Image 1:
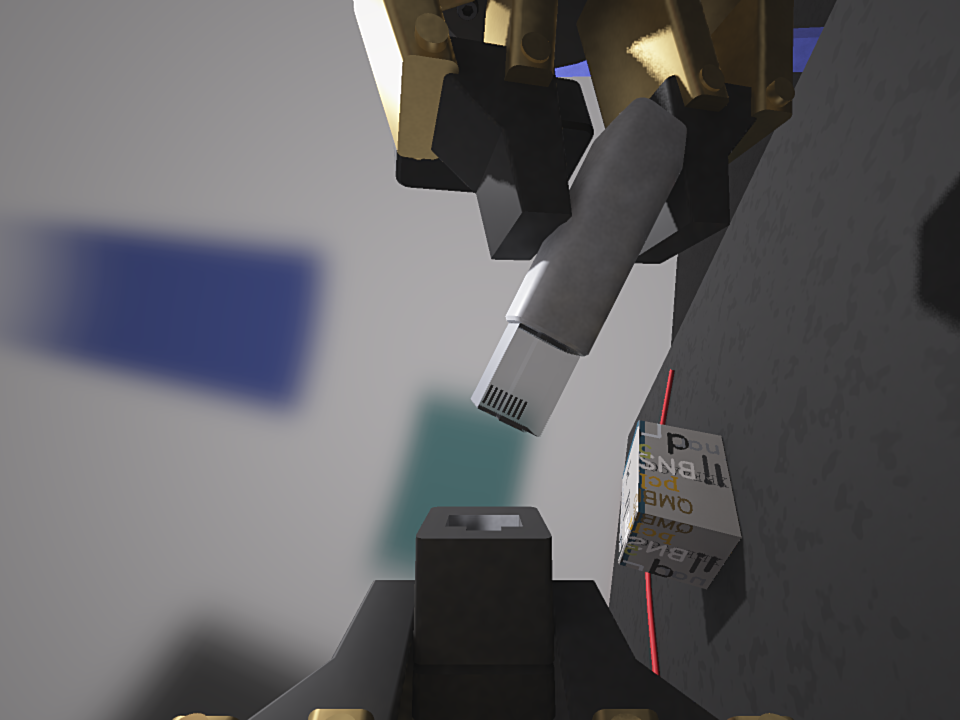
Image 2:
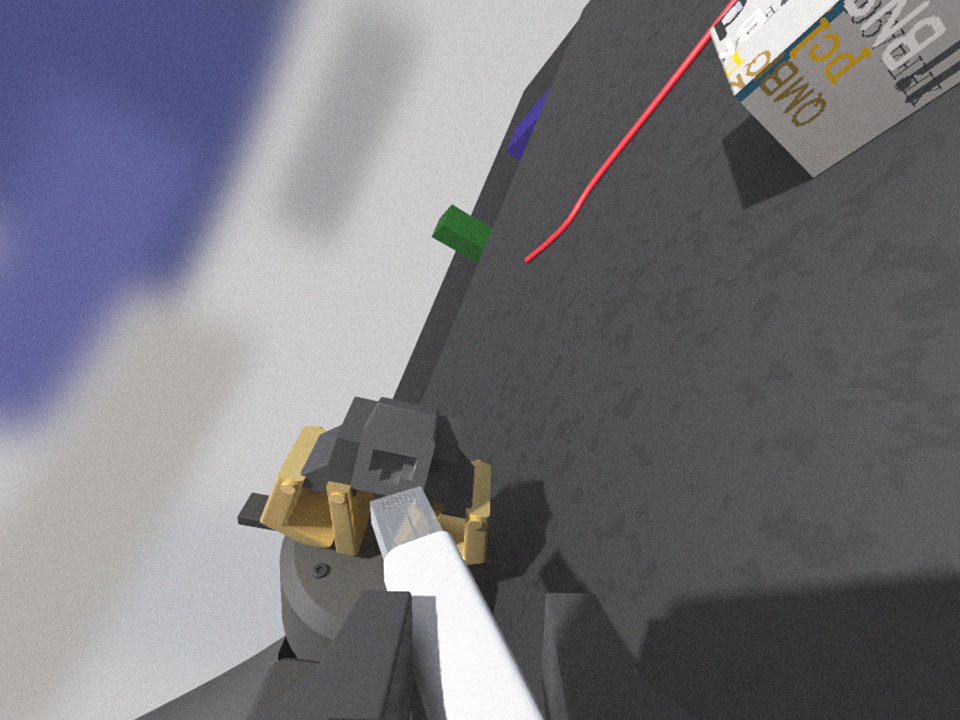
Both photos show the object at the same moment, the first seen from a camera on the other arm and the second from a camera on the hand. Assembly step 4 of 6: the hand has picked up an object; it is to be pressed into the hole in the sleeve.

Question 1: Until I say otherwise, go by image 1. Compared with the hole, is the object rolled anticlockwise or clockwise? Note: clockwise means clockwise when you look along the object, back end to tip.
anticlockwise
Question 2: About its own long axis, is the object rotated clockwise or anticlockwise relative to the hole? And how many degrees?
14 deg anticlockwise
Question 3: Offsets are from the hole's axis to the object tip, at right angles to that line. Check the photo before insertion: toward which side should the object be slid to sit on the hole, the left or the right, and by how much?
The left, 3 mm
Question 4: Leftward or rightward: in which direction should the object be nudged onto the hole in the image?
Leftward
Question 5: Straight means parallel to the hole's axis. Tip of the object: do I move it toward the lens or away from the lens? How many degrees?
Toward the lens, 7°
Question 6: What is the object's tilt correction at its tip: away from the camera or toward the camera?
The tip needs 7° toward the camera.
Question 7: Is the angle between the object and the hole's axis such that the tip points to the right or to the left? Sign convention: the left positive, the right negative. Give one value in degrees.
27
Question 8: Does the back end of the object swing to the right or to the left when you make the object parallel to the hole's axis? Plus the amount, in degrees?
27 deg left
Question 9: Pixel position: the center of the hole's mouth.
(483, 520)
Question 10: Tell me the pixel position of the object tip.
(503, 418)
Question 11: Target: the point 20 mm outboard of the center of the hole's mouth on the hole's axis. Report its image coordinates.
(483, 395)
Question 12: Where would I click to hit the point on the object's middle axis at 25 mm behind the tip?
(571, 284)
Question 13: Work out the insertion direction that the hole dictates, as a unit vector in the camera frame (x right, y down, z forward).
[0.00, 0.99, -0.13]
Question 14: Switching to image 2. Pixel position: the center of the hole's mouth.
(392, 464)
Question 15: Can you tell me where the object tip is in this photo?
(396, 503)
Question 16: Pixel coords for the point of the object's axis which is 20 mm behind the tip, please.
(426, 578)
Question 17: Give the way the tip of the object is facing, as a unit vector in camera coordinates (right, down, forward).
[-0.46, -0.43, 0.77]
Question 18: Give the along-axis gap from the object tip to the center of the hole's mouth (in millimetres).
16
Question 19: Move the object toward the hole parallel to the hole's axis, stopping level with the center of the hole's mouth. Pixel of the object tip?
(405, 467)
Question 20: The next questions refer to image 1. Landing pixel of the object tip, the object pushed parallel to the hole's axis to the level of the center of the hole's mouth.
(504, 520)
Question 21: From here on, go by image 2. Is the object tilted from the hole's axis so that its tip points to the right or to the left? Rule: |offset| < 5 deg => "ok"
left
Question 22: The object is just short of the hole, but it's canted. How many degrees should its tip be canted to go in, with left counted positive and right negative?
-27°
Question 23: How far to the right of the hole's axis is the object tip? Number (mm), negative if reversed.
3
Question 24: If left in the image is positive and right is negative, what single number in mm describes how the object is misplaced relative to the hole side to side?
-3 mm
